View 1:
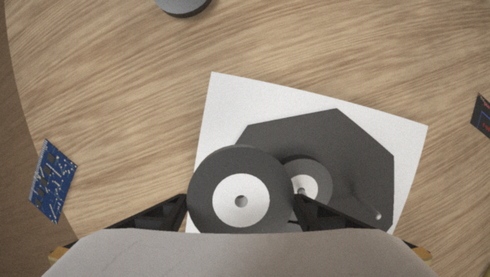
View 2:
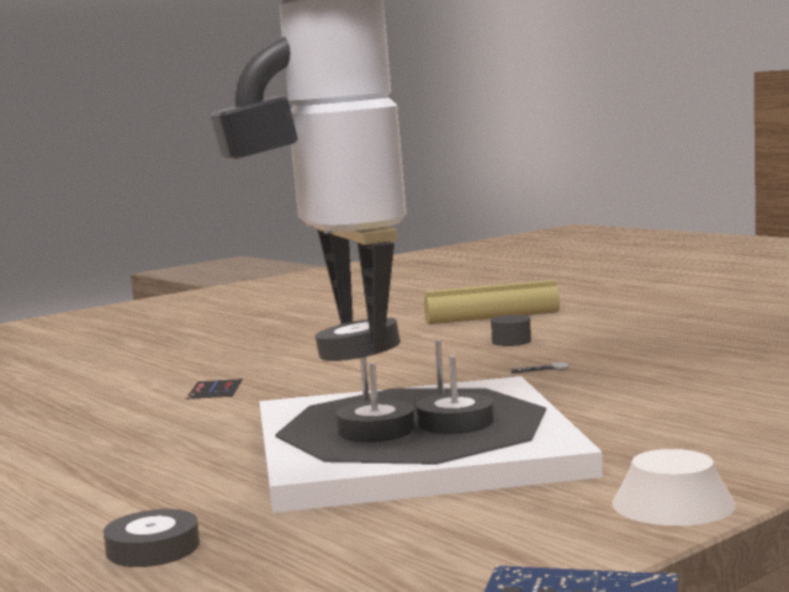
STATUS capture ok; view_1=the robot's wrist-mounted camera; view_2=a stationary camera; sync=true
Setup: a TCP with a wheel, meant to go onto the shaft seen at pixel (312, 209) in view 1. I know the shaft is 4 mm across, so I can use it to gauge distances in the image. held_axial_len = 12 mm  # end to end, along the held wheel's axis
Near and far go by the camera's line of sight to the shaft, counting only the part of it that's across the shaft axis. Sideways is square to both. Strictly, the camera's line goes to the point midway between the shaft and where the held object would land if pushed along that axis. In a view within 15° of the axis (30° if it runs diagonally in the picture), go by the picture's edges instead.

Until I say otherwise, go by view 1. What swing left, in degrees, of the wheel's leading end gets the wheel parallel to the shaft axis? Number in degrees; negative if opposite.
-5
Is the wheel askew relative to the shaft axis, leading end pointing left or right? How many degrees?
left, 5°
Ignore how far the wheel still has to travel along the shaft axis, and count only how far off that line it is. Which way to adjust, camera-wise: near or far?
Far.
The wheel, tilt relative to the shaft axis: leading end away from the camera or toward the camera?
away
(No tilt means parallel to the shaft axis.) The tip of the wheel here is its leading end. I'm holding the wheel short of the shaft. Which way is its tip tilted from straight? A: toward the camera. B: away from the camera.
B
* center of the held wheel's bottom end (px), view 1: (239, 192)
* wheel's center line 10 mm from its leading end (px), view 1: (240, 199)
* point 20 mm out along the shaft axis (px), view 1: (322, 228)
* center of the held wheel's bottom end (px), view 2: (360, 350)
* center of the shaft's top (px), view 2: (371, 363)
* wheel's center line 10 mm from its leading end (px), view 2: (356, 331)
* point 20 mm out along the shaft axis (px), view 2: (369, 327)
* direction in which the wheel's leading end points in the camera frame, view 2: [0.19, 0.97, 0.15]
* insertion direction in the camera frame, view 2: [0.06, 0.98, 0.17]
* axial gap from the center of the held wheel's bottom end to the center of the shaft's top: 17.1 mm
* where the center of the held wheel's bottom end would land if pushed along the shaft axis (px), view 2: (362, 382)
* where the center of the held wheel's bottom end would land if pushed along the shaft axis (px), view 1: (239, 179)
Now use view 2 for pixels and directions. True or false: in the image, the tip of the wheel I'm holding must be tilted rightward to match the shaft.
False
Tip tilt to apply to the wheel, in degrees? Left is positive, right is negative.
+7°
